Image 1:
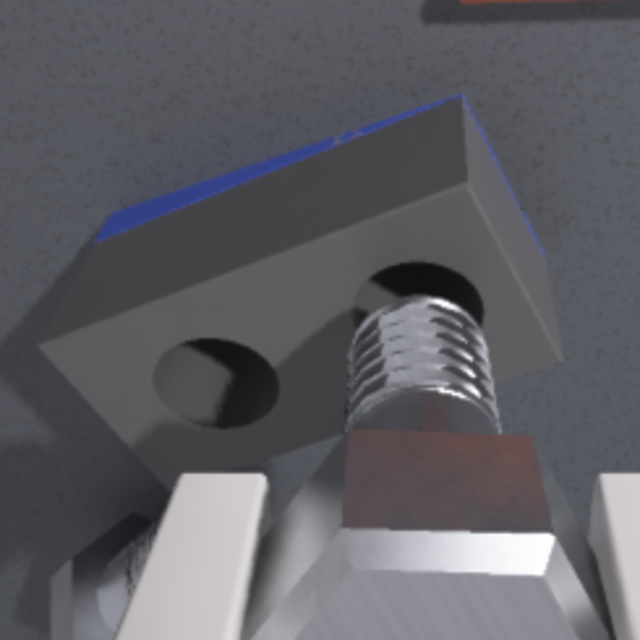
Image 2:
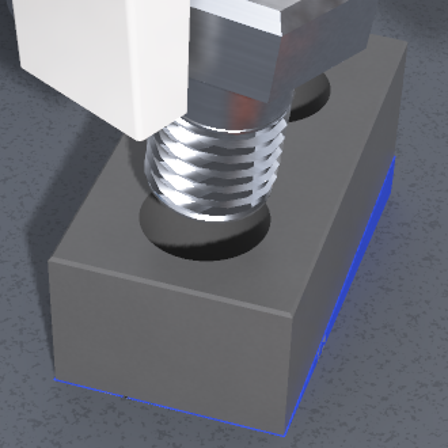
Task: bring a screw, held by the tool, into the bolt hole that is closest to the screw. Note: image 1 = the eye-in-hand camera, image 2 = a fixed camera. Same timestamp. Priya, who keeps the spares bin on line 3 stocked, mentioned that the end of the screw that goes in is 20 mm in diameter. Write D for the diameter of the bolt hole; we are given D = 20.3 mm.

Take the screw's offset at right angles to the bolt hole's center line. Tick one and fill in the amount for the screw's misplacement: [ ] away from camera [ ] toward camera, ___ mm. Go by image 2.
Toward camera, 0.7 mm
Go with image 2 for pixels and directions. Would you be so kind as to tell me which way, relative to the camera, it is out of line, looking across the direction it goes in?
Toward the camera
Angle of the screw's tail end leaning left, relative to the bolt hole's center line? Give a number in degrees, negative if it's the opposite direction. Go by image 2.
-6
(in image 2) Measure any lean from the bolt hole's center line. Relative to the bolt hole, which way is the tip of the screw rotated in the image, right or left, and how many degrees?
Left, 6 degrees
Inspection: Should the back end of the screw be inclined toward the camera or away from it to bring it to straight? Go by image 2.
The back end should be inclined 9° away from the camera.
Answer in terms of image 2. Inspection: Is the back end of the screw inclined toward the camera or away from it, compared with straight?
The back end is inclined 9° toward the camera.
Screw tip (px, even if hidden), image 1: (418, 352)
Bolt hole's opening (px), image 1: (417, 313)
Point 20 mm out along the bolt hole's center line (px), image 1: (415, 423)
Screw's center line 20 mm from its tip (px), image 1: (423, 456)
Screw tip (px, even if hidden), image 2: (209, 176)
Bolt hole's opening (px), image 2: (205, 217)
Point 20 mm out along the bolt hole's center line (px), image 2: (207, 112)
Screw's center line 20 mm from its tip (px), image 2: (225, 81)
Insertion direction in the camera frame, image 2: [-0.06, 0.70, 0.71]
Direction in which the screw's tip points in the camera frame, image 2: [-0.16, 0.58, 0.80]
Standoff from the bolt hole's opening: 8.5 mm
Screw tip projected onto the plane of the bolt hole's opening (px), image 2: (208, 220)
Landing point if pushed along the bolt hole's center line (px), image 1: (419, 309)
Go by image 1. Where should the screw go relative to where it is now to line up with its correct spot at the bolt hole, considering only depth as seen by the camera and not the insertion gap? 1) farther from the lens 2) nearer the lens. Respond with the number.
1
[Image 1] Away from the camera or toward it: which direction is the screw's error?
Toward the camera.
